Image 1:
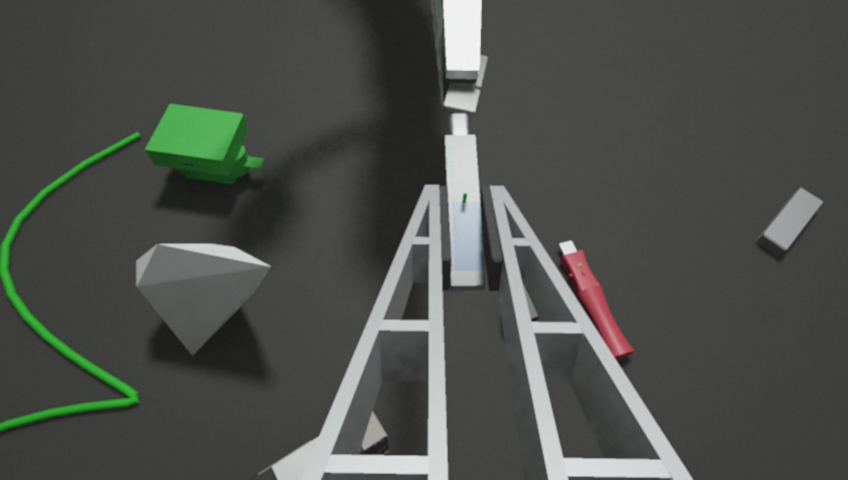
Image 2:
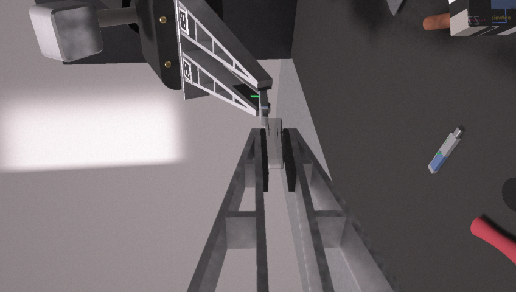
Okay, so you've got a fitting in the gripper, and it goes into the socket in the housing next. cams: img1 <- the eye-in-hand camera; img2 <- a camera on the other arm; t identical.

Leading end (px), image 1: (458, 117)
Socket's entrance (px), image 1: (457, 117)
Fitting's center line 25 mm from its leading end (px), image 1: (462, 192)
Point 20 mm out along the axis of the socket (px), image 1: (444, 172)
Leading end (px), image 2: (264, 121)
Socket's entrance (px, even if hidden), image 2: (272, 124)
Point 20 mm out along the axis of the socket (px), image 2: (270, 98)
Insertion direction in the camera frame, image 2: [0.02, 0.72, -0.70]
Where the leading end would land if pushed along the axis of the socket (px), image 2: (264, 125)
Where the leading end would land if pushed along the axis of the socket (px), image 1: (460, 109)
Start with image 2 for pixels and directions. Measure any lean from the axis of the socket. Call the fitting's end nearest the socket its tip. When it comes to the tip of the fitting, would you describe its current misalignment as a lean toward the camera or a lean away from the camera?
Toward
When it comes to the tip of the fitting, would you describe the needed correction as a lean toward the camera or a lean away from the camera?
Away
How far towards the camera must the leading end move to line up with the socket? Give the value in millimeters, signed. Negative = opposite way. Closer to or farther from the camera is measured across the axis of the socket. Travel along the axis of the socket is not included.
0
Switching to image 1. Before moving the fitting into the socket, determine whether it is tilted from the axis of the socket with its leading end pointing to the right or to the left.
Left
